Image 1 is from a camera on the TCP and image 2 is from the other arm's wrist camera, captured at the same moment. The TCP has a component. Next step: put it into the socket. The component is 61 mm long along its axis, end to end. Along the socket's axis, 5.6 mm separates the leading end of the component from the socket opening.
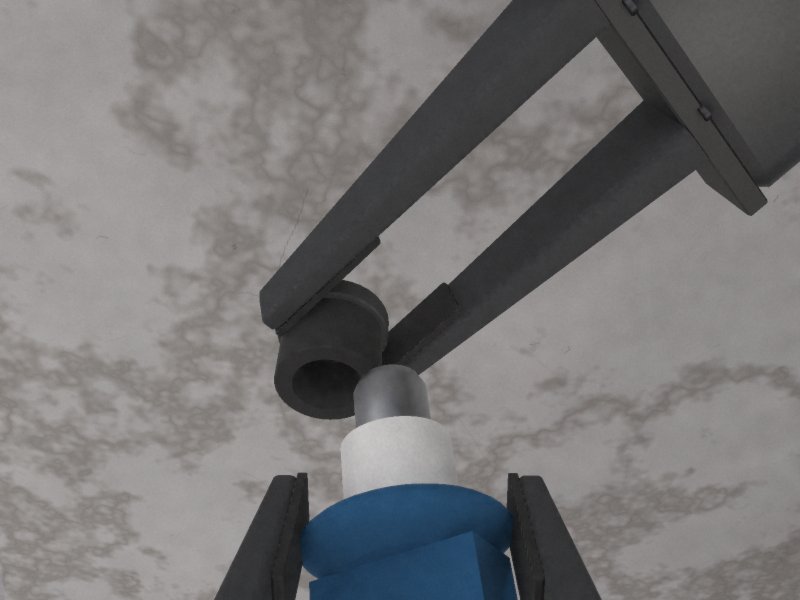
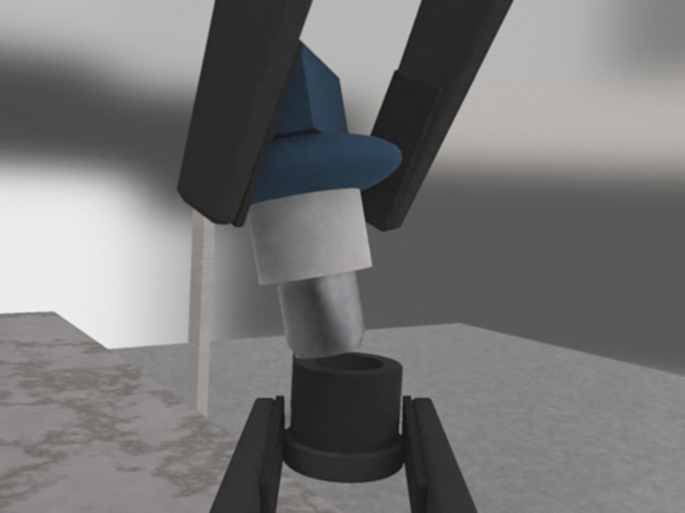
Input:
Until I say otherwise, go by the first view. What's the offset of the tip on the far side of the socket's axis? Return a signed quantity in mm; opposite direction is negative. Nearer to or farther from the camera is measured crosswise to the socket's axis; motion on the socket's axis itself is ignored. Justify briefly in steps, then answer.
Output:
The first view: tip at (388, 381), socket at (327, 385)
The second view: tip at (328, 351), socket at (348, 362)
Let g be the gap along the axis, d the offset away from the first view's camera, and s the offset to the right in the first view
s ≈ 14.6 mm
In the first view it looks -2.2 mm out along the axis: 0.73 g + 0.69 d - 0.04 s = -2.2
In the second view it looks 2.0 mm out along the axis: 0.98 g + 0.15 d - 0.15 s = 2.0
Solving: g = 5.5 mm, d = -8.2 mm
Final answer: -8.2
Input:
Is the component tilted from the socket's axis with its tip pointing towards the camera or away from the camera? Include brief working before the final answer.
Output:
If it were straight, the component would be seen about 46° from end-on
It's seen about 57° from end-on
Its back end leans 57 - 46 = 11° away from the camera, so its tip points towards the camera
Final answer: Towards
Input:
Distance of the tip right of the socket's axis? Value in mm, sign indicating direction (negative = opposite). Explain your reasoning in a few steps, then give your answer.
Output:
Tip at (388, 381), socket at (327, 385)
Gap along the axis ≈ 5.6 mm
Pushed straight in, it lands at (389, 364)
Its miss has a component of 60.4 px right
Scale that way ≈ 4.13 px/mm
Offset = 60.4 / 4.13 = 14.6 mm
Final answer: 14.6
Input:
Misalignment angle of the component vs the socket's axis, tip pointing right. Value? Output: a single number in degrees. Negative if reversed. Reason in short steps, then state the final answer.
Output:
Tip at (388, 381)
30 mm back along its center line: (402, 501)
If it were straight, that would be at (386, 487)
The difference has a component of 17.8 px right
At about 4.81 px/mm, that's 17.8 / 4.81 = 3.7 mm
Its back end leans asin(3.7 / 30) = 7° that way, so its tip points left
Final answer: -7
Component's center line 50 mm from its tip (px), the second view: (290, 122)
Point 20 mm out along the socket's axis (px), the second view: (352, 278)
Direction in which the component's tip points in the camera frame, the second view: [0.16, 0.99, 0.01]
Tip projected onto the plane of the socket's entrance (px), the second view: (326, 376)
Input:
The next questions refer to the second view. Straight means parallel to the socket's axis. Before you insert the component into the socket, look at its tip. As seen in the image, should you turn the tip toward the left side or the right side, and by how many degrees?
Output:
The left side, 12 degrees
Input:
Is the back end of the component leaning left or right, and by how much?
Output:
Left, 12°
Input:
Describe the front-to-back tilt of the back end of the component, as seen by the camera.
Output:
Leaning away from the camera
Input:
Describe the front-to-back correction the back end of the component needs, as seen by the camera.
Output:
Leaning toward the camera
